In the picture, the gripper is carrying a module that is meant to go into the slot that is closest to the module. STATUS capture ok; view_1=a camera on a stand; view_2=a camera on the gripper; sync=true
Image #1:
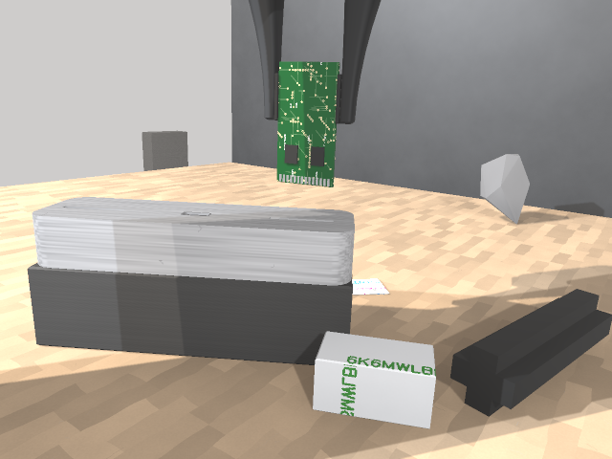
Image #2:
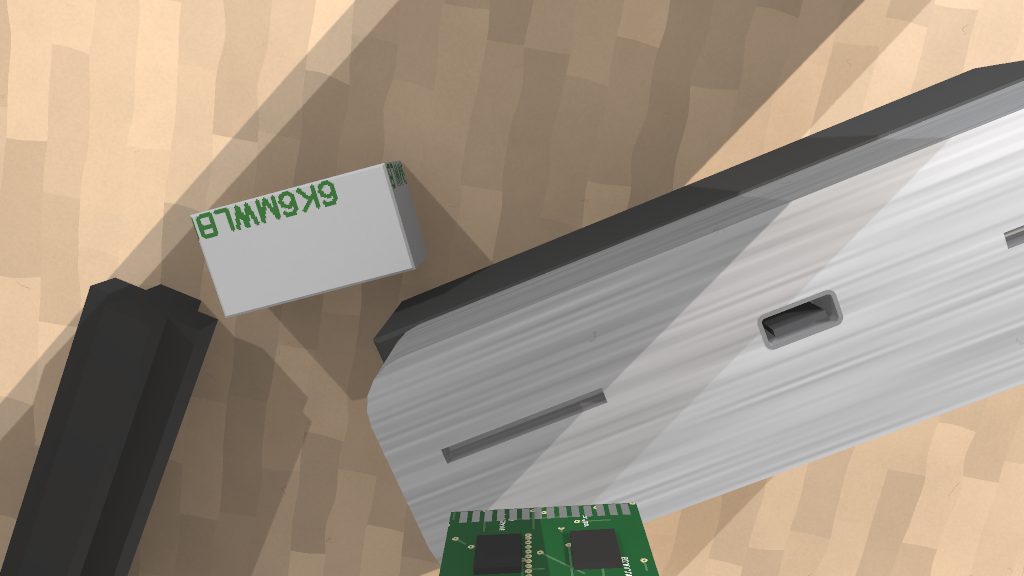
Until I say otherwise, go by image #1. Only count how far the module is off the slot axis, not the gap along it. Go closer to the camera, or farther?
Closer.

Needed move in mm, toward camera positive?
9.0 mm

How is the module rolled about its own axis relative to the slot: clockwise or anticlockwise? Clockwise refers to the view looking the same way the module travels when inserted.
clockwise

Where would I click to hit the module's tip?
[304, 184]

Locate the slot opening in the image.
[301, 219]

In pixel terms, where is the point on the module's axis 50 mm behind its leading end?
[308, 79]

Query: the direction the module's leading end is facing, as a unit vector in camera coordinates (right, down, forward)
[-0.04, 0.96, 0.26]

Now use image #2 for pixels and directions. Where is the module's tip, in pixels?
[543, 511]

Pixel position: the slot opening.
[523, 426]

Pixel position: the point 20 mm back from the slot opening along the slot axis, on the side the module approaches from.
[523, 473]

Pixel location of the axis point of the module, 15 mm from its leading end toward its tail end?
[546, 560]

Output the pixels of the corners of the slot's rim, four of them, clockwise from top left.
[440, 449], [601, 387], [607, 402], [447, 463]

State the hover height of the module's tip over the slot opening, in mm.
16.0 mm

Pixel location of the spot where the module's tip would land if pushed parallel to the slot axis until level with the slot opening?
[541, 469]

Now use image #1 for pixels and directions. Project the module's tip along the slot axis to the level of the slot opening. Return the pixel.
[303, 215]

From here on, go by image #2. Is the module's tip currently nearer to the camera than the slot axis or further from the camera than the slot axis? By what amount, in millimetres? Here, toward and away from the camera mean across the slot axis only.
further, 8.6 mm

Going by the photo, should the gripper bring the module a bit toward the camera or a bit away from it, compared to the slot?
A bit toward the camera, 8.6 mm.

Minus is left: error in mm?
2.9 mm
